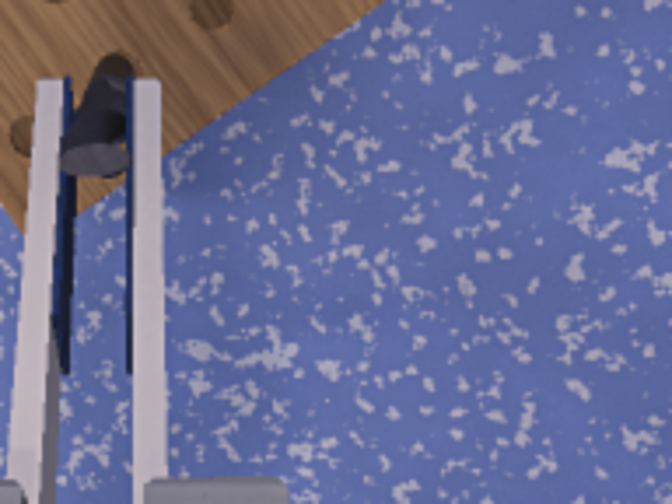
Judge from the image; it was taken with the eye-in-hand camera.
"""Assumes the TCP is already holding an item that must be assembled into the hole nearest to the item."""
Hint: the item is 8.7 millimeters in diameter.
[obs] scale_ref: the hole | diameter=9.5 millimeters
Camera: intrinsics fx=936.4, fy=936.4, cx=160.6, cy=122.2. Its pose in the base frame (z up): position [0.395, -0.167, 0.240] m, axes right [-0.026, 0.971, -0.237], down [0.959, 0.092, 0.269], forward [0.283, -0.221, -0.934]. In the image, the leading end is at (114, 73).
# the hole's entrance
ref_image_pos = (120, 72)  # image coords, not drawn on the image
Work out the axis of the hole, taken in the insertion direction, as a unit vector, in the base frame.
[0.17, -0.21, -0.96]
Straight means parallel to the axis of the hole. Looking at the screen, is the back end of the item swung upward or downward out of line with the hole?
downward
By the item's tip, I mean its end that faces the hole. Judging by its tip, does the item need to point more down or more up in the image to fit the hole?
down
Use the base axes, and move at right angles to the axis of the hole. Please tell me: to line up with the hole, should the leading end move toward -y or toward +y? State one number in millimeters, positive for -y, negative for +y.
-0.9
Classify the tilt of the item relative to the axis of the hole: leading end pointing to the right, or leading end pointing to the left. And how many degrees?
2° left
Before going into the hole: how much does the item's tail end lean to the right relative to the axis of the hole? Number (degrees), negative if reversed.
2
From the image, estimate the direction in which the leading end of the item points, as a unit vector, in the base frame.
[0.13, -0.26, -0.96]
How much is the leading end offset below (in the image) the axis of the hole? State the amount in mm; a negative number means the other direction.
-0.1
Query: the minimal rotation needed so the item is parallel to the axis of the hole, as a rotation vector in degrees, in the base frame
[2, -2, 1]
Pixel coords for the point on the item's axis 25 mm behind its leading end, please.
(111, 88)
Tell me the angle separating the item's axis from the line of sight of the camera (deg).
6
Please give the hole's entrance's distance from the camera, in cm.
20.7 cm
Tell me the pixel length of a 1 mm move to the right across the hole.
4.5
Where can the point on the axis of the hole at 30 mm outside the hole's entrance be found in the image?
(110, 83)
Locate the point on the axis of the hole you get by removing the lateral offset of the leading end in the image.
(118, 74)
